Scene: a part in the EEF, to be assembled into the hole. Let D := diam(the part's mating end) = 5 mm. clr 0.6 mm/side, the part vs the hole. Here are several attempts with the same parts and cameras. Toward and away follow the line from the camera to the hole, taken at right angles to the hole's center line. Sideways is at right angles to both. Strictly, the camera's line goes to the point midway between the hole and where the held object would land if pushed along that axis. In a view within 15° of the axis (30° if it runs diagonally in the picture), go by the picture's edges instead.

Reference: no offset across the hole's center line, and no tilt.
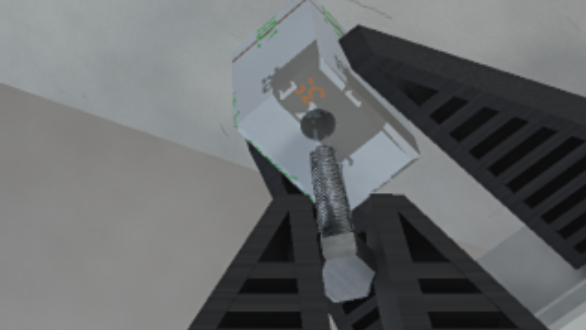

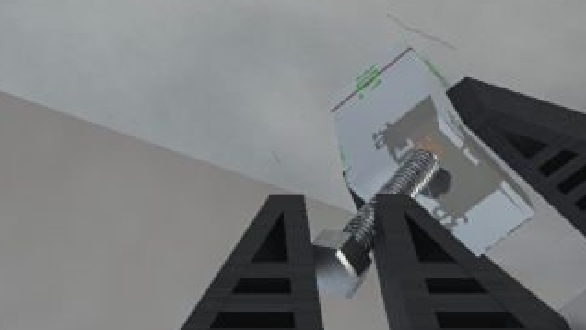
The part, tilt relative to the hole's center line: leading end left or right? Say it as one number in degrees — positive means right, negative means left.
33
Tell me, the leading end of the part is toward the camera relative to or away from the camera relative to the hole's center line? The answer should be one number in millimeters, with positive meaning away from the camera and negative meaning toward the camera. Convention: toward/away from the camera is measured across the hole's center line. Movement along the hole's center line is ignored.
-9.6
